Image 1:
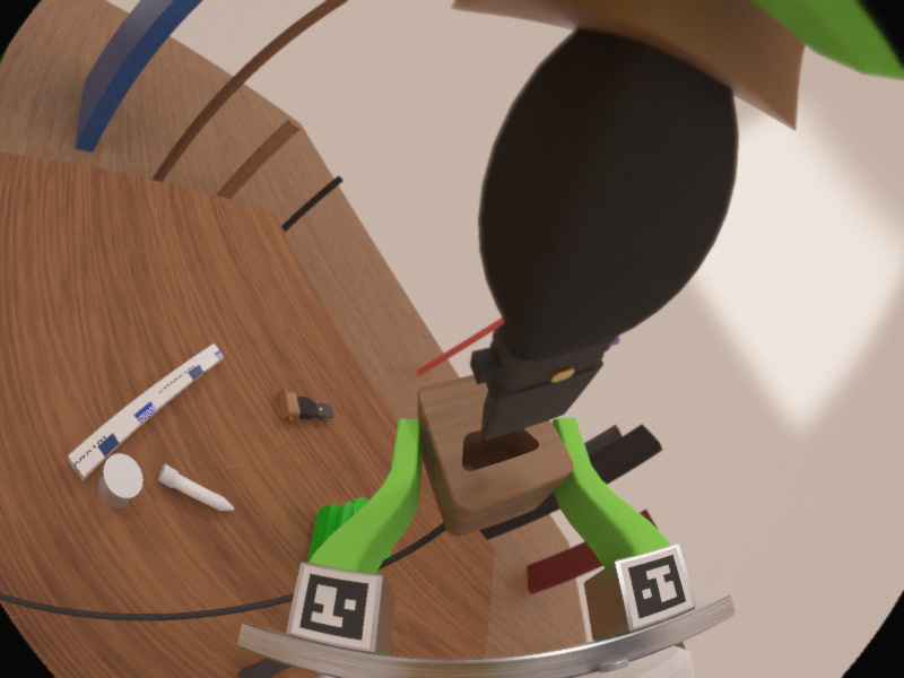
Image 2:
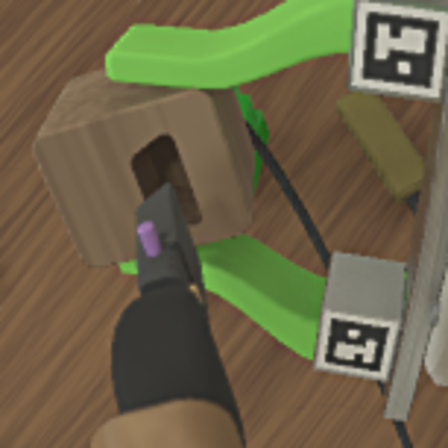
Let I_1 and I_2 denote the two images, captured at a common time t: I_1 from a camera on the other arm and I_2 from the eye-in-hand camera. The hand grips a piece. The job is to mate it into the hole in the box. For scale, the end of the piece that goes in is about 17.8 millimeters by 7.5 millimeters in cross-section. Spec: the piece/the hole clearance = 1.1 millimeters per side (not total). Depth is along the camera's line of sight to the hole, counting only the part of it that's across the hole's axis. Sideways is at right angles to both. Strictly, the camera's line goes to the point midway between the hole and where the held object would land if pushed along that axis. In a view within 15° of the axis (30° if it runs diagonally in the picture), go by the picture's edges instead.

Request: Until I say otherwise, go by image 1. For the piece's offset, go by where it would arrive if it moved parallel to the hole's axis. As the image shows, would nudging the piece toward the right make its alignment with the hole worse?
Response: Yes
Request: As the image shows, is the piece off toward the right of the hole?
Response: Yes
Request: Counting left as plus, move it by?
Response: 1.7 mm
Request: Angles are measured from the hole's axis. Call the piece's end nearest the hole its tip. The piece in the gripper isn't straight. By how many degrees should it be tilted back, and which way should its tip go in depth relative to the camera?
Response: 9°, tip toward the camera
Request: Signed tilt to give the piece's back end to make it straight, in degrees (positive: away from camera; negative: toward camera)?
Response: +9°
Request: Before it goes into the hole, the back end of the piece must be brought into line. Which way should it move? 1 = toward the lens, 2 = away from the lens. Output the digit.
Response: 2
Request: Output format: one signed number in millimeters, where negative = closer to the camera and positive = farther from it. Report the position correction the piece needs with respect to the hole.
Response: 1.8
